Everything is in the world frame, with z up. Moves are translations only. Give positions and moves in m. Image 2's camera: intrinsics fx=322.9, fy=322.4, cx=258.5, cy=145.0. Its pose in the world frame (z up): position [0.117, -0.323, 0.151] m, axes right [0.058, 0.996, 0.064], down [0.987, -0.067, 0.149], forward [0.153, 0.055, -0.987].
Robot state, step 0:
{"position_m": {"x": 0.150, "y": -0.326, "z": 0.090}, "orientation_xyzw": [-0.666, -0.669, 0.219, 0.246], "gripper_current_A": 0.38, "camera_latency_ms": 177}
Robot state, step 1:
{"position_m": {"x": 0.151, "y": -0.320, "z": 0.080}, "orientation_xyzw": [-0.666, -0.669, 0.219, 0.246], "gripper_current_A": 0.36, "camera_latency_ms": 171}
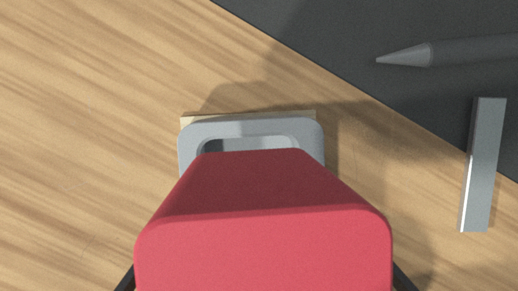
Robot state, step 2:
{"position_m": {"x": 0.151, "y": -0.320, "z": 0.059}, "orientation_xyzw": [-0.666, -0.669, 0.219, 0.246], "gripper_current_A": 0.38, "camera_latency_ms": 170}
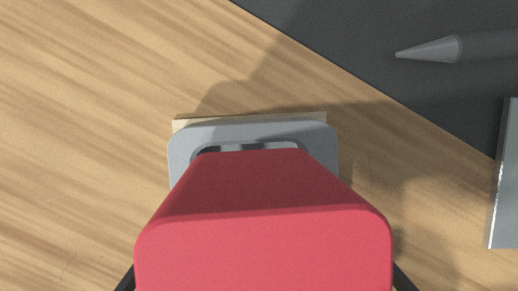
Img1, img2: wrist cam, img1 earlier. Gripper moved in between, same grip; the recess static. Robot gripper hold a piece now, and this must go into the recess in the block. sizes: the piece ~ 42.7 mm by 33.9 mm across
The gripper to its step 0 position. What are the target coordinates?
{"x": 0.150, "y": -0.326, "z": 0.090}

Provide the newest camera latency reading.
170 ms
